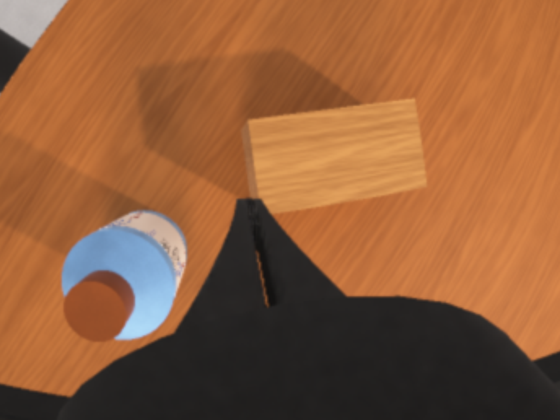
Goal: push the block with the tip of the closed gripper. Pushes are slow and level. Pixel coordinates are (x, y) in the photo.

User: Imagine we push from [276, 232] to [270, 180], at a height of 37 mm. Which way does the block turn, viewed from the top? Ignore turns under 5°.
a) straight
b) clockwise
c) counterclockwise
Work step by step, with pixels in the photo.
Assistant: In the photo, it goes mostly up.
The center of mass is at [327, 156].
The push's line passes left of the center of mass.
Pushing up, left of the center of mass, turns it clockwise.
Answer: b
